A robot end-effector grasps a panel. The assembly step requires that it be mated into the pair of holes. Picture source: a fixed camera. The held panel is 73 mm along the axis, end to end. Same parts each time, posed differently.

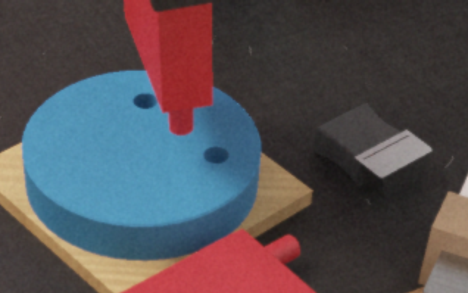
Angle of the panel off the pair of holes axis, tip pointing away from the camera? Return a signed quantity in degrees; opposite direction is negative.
-3

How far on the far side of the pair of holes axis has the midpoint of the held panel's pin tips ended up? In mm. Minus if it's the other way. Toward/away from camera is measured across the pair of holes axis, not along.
0.5

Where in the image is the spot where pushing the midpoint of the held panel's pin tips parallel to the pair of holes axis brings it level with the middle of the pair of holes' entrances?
(168, 126)

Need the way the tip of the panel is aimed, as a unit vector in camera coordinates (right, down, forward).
[0.02, 0.64, 0.77]

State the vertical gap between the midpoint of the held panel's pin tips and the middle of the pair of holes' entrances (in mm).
11.8

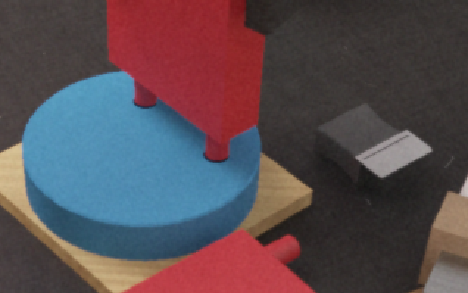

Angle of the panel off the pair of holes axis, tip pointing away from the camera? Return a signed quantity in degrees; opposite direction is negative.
0

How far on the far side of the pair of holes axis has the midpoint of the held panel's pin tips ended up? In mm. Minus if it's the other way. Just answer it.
0.1

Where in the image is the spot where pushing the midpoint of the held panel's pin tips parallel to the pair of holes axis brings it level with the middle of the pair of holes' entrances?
(180, 127)

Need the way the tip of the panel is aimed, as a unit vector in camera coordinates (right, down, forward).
[-0.02, 0.60, 0.80]

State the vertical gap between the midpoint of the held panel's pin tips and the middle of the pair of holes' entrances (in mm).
0.2

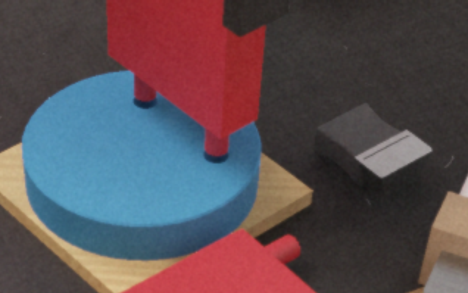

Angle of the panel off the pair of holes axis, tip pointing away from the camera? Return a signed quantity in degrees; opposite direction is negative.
0

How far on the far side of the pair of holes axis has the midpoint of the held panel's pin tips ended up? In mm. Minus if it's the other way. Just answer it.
0.0

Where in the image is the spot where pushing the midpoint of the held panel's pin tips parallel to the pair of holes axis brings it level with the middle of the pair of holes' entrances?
(180, 127)

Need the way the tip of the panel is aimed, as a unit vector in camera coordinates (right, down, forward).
[-0.02, 0.60, 0.80]

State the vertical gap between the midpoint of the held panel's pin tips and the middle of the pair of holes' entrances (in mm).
2.3

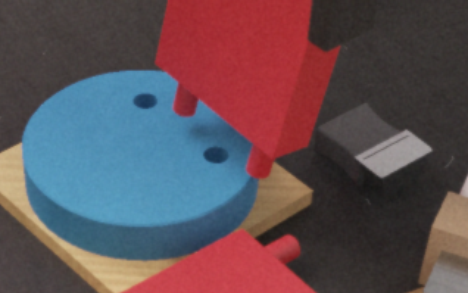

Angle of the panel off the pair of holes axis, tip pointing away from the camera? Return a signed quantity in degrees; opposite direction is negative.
-5

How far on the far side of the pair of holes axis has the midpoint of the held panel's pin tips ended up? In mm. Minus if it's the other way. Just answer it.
-13.3

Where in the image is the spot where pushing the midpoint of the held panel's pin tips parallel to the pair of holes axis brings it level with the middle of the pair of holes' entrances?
(219, 154)

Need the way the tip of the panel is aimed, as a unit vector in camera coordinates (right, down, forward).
[-0.20, 0.66, 0.73]

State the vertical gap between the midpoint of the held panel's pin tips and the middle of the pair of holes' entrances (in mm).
5.5
